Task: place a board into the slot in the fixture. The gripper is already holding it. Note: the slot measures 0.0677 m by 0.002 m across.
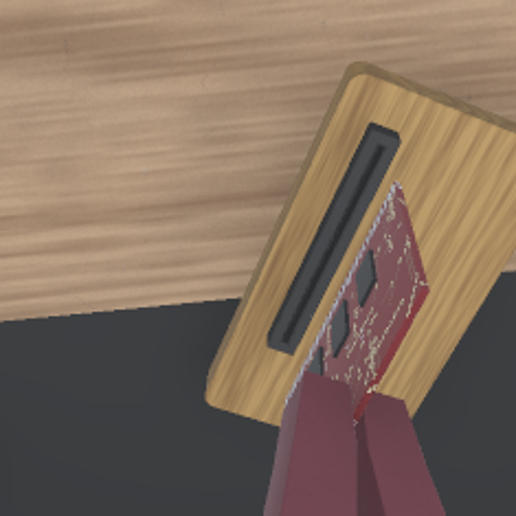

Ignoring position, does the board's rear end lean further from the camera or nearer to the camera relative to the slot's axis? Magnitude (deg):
Nearer, 3°
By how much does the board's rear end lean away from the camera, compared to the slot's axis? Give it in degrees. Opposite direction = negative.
-3
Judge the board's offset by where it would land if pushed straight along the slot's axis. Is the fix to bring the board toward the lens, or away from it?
Away from the lens, 2.1 mm.
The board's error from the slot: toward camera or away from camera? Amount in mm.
Toward camera, 2.1 mm.
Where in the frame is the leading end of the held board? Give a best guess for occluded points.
[338, 299]
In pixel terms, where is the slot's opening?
[329, 251]
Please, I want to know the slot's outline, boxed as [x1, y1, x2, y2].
[281, 148, 383, 342]
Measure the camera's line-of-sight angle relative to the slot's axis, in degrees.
31°
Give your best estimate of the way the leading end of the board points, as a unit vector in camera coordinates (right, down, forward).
[0.00, -0.39, 0.92]
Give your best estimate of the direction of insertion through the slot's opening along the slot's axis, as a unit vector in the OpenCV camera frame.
[-0.02, -0.44, 0.90]
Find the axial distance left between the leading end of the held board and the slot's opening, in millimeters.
26.0 mm
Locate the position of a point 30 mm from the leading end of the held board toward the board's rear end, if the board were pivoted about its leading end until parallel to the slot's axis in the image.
[346, 380]
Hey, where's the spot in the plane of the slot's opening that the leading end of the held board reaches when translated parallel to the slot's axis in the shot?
[333, 244]
